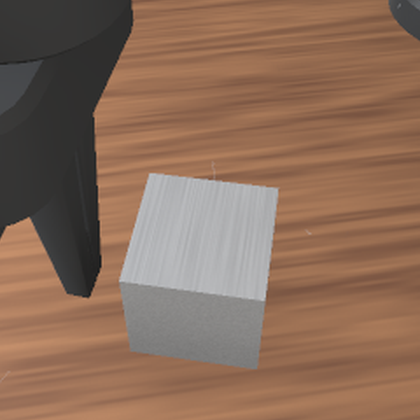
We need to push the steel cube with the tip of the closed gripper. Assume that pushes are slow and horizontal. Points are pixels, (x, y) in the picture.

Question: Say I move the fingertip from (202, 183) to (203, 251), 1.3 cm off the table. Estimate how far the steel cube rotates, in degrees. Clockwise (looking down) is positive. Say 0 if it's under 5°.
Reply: 0
